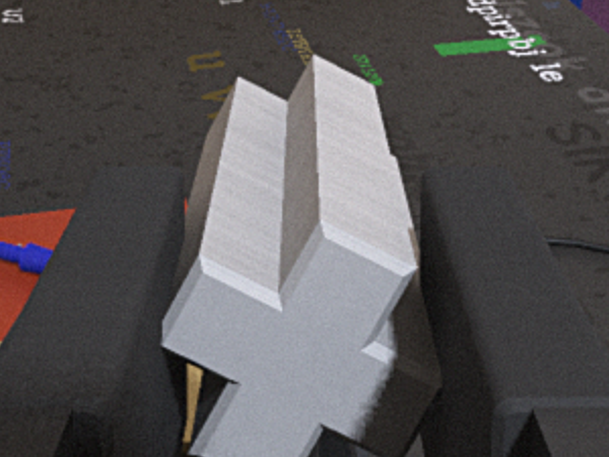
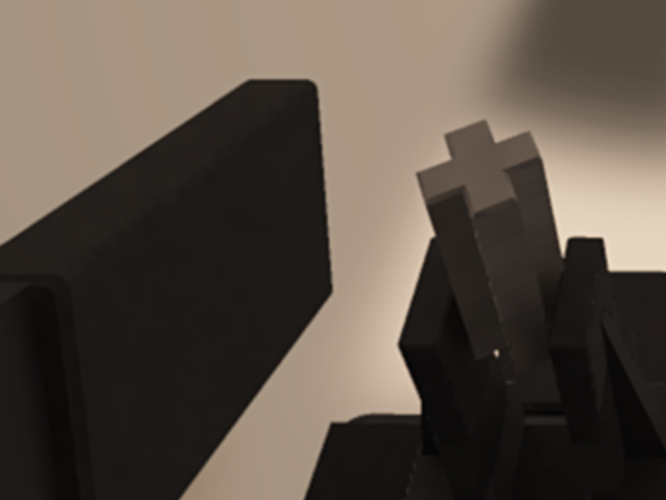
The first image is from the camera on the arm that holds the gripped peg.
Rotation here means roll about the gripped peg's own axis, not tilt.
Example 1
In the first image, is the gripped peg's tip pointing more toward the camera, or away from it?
away
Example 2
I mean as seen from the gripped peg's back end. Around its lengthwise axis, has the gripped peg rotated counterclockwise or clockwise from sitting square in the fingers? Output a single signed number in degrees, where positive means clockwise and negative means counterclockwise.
28
